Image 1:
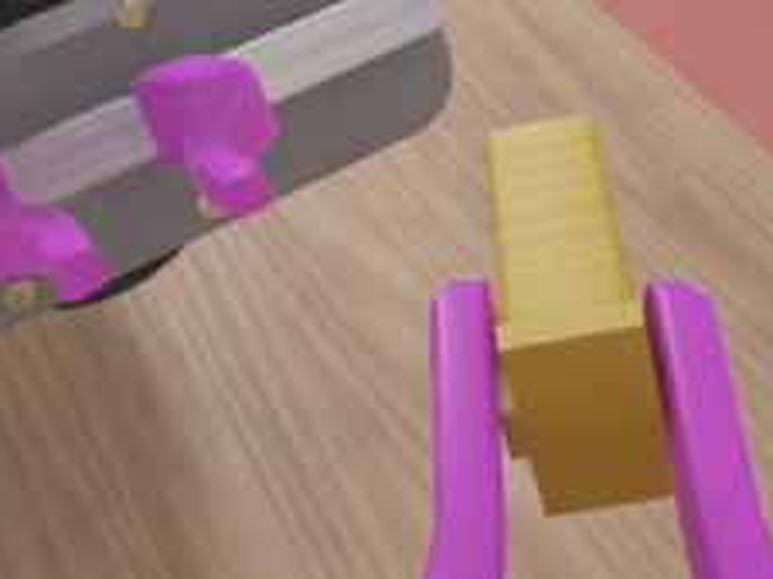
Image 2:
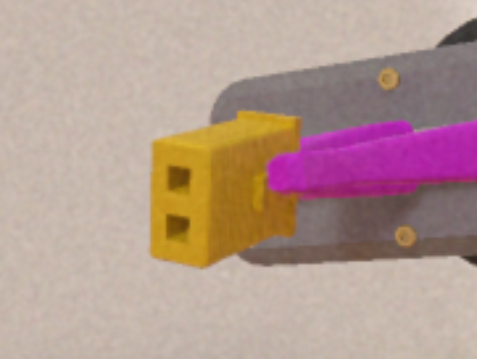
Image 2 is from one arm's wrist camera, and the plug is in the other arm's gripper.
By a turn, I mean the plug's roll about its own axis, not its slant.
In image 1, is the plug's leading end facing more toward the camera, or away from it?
Away

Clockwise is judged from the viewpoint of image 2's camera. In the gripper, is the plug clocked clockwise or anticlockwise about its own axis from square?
Clockwise

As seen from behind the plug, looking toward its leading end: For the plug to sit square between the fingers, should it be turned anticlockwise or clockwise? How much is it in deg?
Clockwise, 13.7 deg

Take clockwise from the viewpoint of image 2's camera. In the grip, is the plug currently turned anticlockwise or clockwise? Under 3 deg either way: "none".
Clockwise

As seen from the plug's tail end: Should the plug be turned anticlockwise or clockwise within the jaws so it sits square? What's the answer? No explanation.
Clockwise
